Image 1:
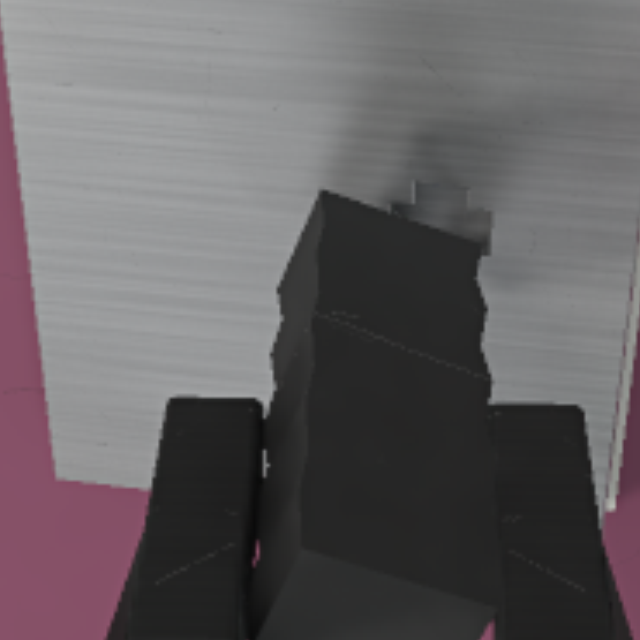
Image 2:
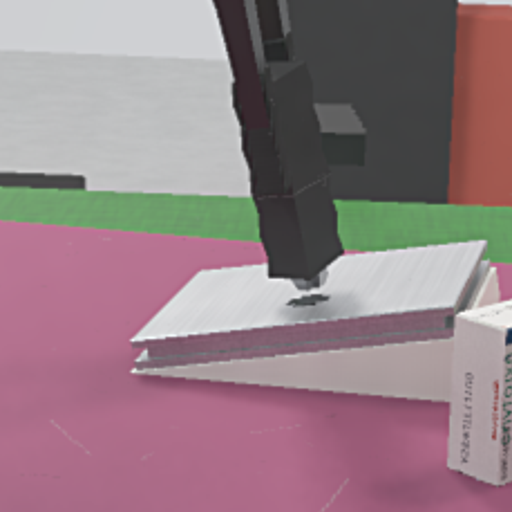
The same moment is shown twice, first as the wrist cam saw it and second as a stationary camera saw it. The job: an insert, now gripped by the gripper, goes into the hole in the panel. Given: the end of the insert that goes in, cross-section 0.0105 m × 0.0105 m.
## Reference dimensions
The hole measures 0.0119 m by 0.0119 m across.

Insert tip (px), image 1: (379, 237)
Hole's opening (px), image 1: (439, 230)
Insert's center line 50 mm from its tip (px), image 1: (374, 521)
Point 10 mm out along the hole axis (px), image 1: (427, 276)
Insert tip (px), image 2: (310, 285)
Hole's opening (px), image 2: (308, 300)
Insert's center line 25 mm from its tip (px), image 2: (294, 204)
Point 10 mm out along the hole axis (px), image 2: (302, 266)
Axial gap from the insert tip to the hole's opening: 2.5 mm
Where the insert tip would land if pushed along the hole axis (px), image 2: (312, 294)
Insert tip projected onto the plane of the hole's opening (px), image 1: (382, 226)
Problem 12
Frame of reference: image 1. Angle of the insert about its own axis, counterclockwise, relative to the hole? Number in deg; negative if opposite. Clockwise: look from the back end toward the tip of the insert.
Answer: -21
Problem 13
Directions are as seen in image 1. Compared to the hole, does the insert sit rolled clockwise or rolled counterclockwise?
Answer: Clockwise
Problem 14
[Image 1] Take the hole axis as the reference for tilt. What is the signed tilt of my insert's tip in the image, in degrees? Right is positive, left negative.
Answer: -8°
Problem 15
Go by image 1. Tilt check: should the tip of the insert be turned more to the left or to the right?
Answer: right
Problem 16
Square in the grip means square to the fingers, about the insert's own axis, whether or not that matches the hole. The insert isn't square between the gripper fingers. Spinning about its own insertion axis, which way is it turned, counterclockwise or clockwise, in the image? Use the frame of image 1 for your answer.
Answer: clockwise
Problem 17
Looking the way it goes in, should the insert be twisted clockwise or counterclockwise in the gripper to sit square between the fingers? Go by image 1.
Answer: It should be twisted counterclockwise in the gripper.
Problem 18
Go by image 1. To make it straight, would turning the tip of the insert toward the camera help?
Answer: Yes
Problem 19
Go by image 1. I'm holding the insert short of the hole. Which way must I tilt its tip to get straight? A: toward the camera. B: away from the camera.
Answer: A
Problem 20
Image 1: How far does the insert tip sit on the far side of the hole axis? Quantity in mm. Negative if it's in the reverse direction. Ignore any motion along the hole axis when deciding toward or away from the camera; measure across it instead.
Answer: 1.6
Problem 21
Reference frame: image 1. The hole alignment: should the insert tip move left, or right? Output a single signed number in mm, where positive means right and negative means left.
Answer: 6.5
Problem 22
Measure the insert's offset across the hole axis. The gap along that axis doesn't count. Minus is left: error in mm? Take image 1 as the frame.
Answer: -6.5 mm
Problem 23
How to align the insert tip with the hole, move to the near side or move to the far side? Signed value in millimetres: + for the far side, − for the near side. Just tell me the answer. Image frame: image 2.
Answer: -6.6
